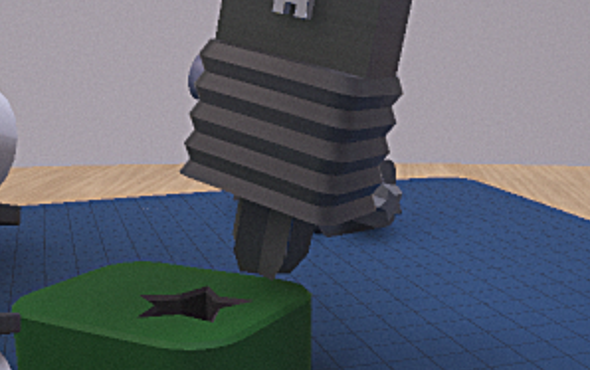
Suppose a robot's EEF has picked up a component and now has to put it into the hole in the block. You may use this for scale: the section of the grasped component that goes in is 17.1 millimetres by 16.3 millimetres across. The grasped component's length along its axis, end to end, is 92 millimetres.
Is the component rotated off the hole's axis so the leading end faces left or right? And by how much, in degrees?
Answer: Left, 12 degrees
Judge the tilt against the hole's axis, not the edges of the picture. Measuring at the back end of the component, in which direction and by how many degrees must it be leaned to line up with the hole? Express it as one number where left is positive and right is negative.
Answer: +12°
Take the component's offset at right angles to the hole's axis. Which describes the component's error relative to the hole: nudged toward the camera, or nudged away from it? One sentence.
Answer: It's nudged away from the camera.
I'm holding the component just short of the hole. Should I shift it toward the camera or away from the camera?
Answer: I should shift it toward the camera.
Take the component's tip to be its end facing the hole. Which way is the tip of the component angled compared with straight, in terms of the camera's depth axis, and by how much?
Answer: Away from the camera, 6°
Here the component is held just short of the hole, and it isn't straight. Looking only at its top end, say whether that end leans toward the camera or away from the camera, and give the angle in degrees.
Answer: Toward the camera, 6°
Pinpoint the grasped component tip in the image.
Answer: [262, 268]
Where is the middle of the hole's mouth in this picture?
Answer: [190, 303]
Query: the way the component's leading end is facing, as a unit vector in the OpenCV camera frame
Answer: [-0.16, 0.92, 0.37]
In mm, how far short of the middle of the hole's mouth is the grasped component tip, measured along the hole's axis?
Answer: 3.6 mm
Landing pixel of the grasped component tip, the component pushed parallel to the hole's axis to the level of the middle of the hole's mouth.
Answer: [262, 285]
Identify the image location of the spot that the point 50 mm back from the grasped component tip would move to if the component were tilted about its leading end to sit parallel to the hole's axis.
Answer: [255, 31]
